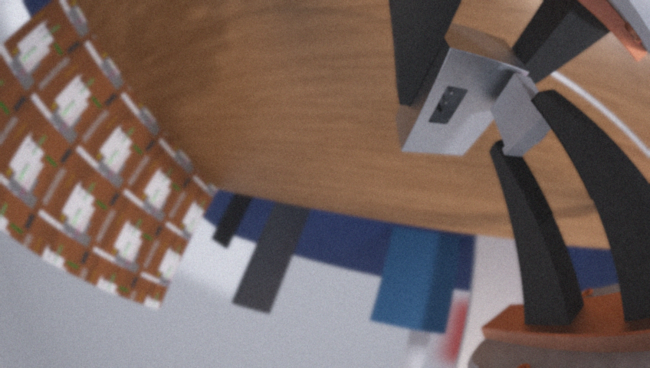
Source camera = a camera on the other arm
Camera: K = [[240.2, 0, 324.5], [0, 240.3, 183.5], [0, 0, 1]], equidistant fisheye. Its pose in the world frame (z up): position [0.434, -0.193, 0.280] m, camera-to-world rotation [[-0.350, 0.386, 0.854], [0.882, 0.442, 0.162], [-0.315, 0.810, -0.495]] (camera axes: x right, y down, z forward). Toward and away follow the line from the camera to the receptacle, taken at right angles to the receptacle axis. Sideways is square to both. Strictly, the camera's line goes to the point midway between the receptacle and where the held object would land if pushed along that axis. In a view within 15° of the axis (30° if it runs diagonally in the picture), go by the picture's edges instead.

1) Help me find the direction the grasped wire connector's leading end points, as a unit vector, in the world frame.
[0.00, -0.32, -0.95]
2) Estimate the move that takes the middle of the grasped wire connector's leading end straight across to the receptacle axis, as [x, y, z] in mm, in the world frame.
[16.1, -10.7, 3.6]
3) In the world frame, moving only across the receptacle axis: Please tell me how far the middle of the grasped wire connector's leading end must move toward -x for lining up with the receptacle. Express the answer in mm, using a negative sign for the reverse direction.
-16.1
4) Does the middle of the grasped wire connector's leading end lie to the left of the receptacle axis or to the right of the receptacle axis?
Right
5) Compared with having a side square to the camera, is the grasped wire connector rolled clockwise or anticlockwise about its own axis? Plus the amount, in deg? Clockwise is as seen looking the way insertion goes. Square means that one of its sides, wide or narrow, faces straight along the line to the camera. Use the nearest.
Anticlockwise, 35°
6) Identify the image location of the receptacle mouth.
[447, 106]
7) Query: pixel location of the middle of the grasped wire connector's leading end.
[509, 93]
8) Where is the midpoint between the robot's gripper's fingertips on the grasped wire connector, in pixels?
[518, 120]
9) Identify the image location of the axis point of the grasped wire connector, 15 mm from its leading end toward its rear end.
[530, 137]
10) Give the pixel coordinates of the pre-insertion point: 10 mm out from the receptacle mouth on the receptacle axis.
[456, 134]
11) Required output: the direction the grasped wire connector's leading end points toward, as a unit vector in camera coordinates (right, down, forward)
[0.02, -0.91, 0.42]
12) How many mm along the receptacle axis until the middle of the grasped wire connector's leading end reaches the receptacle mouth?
1.7 mm
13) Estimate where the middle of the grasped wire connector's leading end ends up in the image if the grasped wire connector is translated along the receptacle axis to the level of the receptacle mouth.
[507, 89]
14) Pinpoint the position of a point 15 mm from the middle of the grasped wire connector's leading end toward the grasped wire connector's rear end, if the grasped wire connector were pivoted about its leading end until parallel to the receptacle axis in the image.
[530, 137]
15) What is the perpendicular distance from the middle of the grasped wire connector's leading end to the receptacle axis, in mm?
19.7 mm
